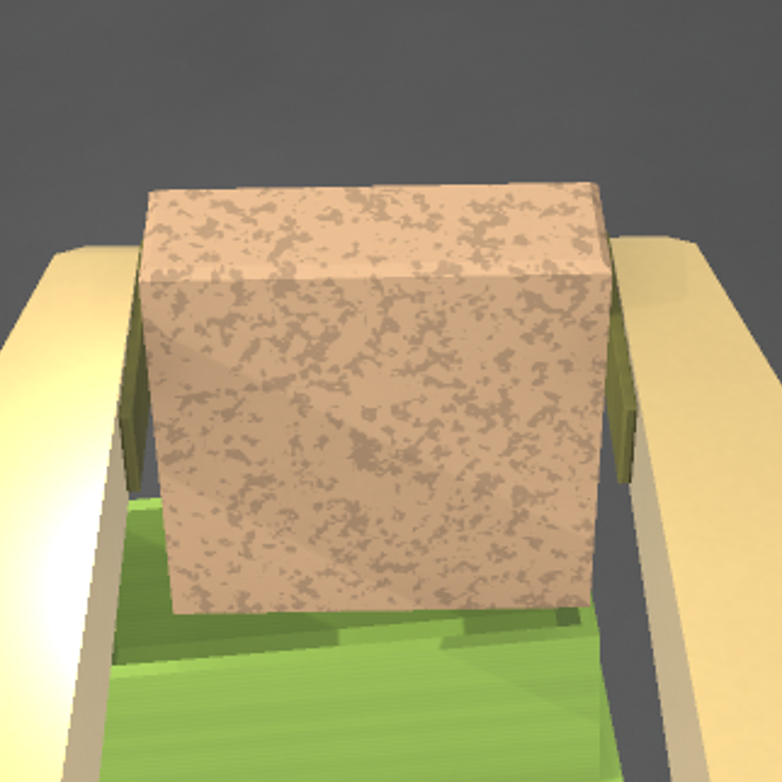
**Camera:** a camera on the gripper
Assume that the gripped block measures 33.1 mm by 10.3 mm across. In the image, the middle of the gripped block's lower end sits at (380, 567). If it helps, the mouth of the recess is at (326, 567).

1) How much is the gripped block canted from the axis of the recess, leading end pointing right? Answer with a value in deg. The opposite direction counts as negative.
-3

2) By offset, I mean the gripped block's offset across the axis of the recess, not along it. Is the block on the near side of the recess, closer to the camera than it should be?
Yes

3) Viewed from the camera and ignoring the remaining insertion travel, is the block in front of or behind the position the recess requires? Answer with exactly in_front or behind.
in_front

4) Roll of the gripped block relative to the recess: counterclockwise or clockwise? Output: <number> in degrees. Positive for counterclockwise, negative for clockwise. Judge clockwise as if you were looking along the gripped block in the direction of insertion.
-3

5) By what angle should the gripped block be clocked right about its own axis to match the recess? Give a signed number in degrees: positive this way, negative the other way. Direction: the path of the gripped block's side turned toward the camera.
3

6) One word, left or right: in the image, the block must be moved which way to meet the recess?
left

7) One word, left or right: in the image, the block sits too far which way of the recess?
right

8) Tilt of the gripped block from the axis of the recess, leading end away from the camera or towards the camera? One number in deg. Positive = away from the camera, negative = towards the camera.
1
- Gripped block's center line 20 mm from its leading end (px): (377, 386)
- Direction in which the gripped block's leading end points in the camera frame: [0.02, 0.81, 0.58]
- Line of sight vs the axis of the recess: 44°

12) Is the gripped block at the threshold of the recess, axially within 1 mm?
Yes
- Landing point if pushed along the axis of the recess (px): (381, 575)
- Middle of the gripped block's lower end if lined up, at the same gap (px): (326, 559)
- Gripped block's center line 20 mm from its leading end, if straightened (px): (365, 384)
